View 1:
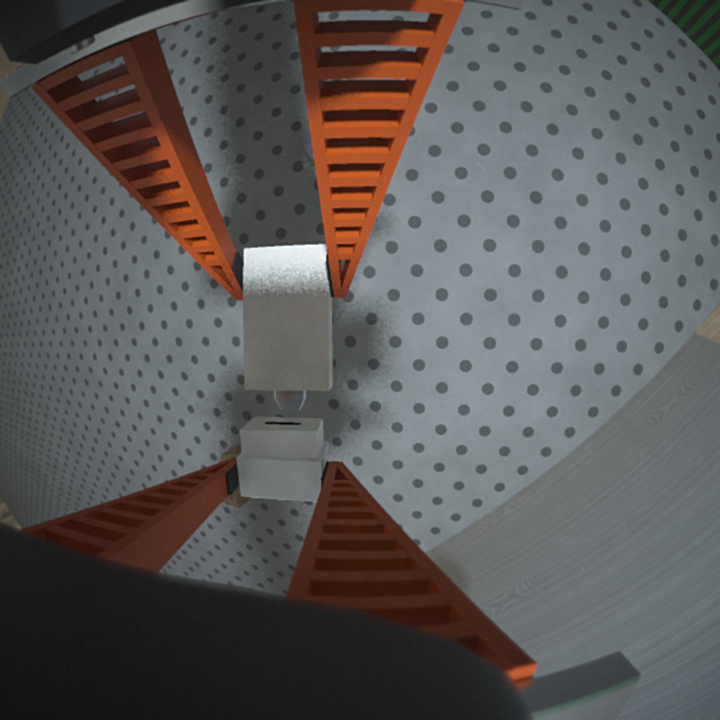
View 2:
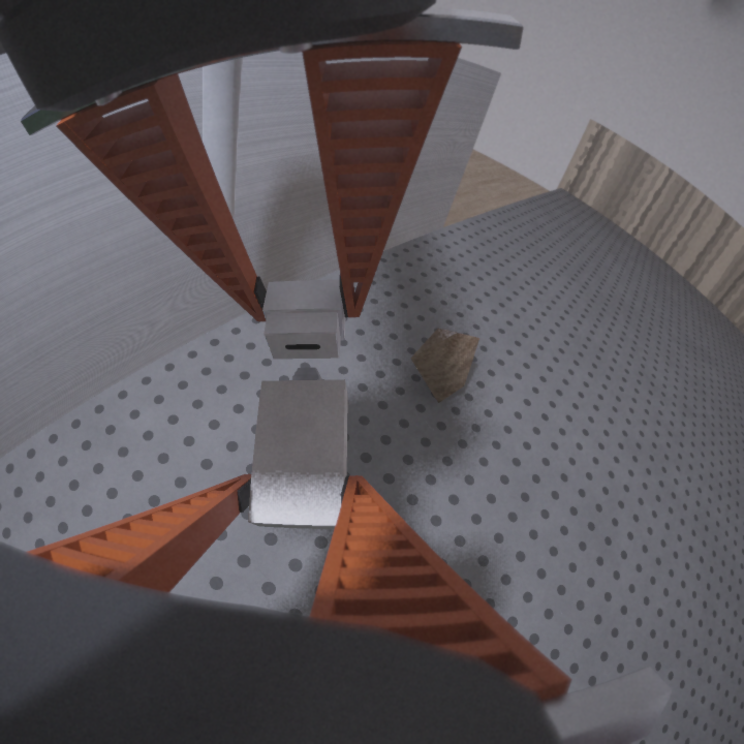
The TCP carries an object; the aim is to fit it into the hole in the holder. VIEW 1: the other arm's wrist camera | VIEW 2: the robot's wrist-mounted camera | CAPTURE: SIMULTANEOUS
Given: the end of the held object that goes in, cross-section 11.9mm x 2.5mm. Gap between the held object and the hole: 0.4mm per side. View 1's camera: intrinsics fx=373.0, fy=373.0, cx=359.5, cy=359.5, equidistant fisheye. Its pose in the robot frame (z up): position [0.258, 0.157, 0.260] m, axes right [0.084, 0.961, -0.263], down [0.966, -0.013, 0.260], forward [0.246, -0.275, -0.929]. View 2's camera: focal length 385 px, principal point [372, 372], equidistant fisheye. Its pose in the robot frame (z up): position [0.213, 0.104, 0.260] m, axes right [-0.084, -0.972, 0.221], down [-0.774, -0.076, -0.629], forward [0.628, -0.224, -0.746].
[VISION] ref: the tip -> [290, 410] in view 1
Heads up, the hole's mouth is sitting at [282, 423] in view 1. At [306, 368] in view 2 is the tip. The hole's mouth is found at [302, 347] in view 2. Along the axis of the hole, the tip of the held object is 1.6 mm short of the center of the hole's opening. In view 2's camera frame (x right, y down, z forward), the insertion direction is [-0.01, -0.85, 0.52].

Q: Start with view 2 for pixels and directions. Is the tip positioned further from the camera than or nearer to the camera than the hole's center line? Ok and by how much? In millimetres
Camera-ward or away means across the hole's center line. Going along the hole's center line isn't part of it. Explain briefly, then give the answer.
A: View 2: tip at [306, 368], hole at [302, 347]
View 1: tip at [290, 410], hole at [282, 423]
Let g be the gap along the axis, d the offset away from view 2's camera, and s the offset to the right in view 2
s ≈ 2.3 mm
In view 2 it looks 7.8 mm out along the axis: 0.82 g + 0.57 d - 0.01 s = 7.8
In view 1 it looks 3.0 mm across the axis (right is positive): 0.44 d - 0.9 s = 3.0
Solving: g = 1.5 mm, d = 11.5 mm
=> further, 11.5 mm

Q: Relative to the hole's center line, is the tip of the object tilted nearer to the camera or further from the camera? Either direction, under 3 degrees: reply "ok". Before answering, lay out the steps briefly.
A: If it were straight, the object would be seen about 59° from end-on
It's seen about 61° from end-on
Its rear end leans 61 - 59 = 2° further from the camera, so its tip points nearer to the camera
=> ok

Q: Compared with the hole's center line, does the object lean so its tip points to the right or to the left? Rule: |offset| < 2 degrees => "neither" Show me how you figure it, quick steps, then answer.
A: Tip at [306, 368]
50 mm back along its center line: [299, 503]
If it were straight, that would be at [297, 501]
The difference has a component of 1.8 px to the right
At about 3.09 px/mm, that's 1.8 / 3.09 = 0.6 mm
Its rear end leans asin(0.6 / 50) = 1° that way, so its tip points to the left
=> neither

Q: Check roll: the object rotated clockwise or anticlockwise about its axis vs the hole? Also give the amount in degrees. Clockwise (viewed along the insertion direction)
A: anticlockwise, 1 degree
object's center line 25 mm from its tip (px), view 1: [288, 340]
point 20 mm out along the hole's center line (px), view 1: [280, 363]
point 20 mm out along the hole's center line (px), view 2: [297, 397]
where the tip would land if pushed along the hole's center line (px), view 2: [307, 364]
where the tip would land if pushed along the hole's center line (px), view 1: [290, 414]

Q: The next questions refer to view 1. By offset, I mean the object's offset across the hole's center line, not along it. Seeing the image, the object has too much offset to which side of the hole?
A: The right

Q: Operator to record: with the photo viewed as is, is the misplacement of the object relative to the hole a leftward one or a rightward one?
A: Rightward

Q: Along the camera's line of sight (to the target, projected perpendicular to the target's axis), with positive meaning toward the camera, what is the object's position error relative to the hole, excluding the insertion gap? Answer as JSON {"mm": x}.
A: {"mm": -11.4}

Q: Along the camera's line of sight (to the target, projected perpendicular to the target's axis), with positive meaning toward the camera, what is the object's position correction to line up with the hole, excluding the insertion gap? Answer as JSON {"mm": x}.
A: {"mm": 11.4}

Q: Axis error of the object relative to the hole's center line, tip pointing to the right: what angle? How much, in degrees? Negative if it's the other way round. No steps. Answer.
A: -1
